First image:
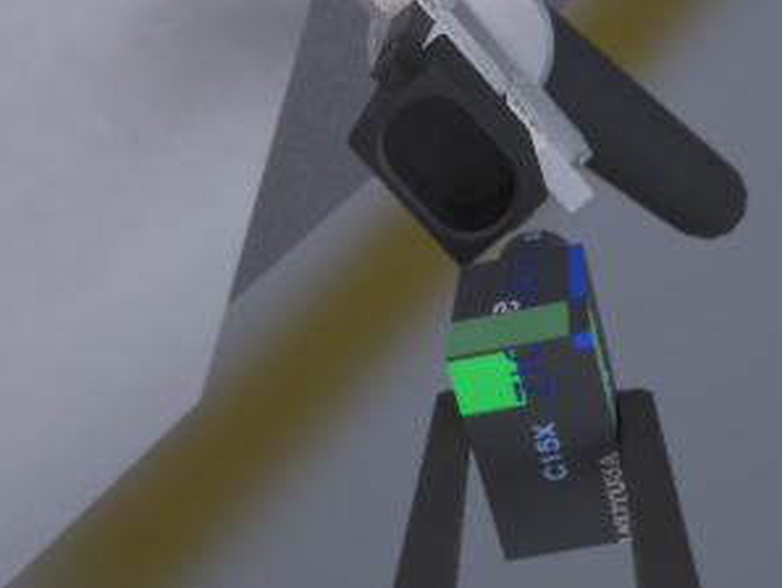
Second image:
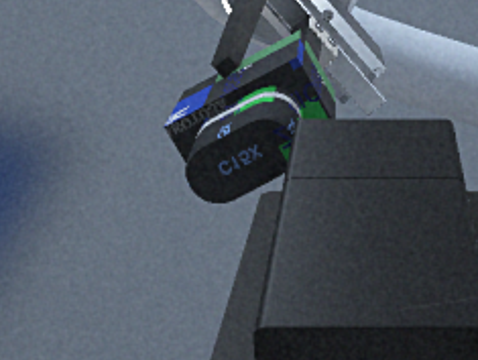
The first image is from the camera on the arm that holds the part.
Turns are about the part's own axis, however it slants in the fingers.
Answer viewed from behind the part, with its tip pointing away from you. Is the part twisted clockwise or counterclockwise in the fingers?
Counterclockwise
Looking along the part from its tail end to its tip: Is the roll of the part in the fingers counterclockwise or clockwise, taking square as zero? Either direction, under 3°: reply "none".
Counterclockwise
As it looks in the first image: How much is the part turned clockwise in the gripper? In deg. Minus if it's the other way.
-12
